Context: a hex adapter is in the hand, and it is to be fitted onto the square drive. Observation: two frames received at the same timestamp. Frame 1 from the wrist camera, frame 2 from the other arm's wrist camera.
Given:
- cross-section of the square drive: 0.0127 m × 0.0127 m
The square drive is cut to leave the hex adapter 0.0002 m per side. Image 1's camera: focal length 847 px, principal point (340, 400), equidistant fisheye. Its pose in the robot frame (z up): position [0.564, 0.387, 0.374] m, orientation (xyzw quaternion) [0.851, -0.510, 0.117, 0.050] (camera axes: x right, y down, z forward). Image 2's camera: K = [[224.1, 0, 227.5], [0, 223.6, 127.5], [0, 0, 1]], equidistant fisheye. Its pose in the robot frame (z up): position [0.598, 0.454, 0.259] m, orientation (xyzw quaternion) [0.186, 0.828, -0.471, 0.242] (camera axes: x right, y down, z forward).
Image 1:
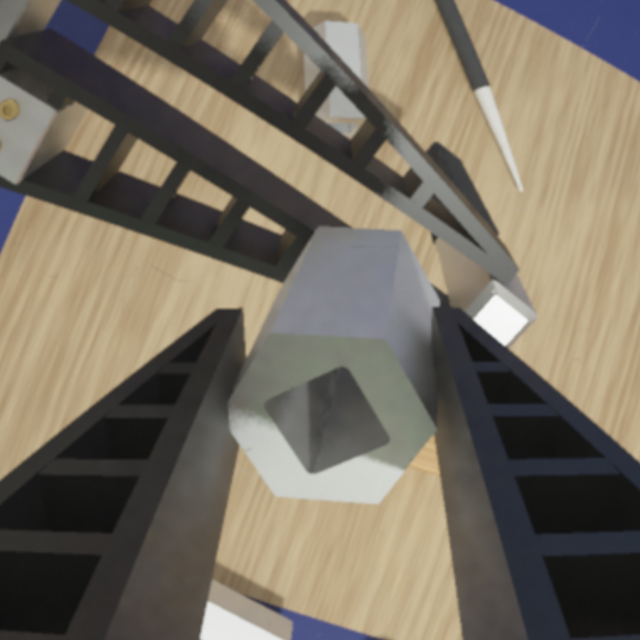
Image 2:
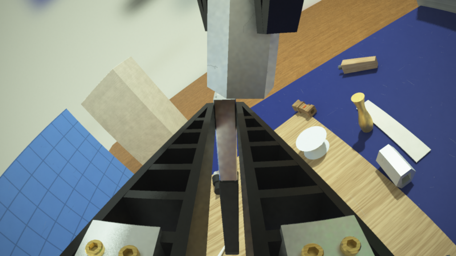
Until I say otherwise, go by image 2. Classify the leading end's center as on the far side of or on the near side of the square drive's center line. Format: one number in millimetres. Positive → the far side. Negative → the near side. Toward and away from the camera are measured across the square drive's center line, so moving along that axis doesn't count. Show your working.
Image 2: leading end at (241, 87), square drive at (224, 92)
Image 1: leading end at (358, 294), square drive at (497, 323)
Let g be the gap along the axis, d the offset away from image 2's camera, and s the offset to the right in image 2
s ≈ 8.2 mm
In image 2 it looks 1.9 mm out along the axis: 0.94 g + 0.35 d - 0.01 s = 1.9
In image 1 it looks -13.6 mm out along the axis: 0.39 g + 0.78 d + 0.48 s = -13.6
Solving: g = 12.9 mm, d = -28.9 mm
Answer: -28.9

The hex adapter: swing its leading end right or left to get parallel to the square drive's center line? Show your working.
Leading end at (241, 87)
30 mm back along its center line: (244, 17)
If it were straight, that would be at (239, 17)
The difference has a component of 5.4 px right
At about 2.53 px/mm, that's 5.4 / 2.53 = 2.1 mm
Its back end leans asin(2.1 / 30) = 4° that way, so its leading end points left
Answer: Right

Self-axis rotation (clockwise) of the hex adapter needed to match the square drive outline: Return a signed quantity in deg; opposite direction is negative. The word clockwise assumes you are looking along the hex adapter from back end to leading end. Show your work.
Across its leading end, its midline runs from (215, 82) to (269, 93)
Matched to the square drive, that would run from (211, 86) to (269, 88)
So it's rolled about 24° clockwise
Answer: -24

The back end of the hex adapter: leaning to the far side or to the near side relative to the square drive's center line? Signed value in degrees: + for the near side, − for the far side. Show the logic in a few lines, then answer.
If it were straight, the hex adapter would be seen about 71° from end-on
It's seen about 69° from end-on
Its back end leans 71 - 69 = 2° to the near side, so its leading end points to the far side
Answer: 2

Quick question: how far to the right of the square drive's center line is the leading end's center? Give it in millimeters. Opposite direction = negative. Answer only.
8.2

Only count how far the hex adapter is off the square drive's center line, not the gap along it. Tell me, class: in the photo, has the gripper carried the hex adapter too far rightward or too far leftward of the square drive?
It has carried it too far rightward.

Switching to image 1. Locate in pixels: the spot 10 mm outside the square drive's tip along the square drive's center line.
(504, 343)

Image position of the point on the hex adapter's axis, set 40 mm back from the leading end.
(332, 398)

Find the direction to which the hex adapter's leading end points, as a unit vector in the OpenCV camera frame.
[0.11, -0.48, 0.87]

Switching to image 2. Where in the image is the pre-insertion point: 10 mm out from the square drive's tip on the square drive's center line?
(223, 75)

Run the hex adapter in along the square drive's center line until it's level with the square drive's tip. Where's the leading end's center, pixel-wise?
(241, 113)

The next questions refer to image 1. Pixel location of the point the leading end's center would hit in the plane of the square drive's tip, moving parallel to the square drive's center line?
(359, 272)

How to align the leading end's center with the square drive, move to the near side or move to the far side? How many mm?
Far side, 15.7 mm

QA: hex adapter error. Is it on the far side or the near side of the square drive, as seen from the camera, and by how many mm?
Near side, 15.7 mm
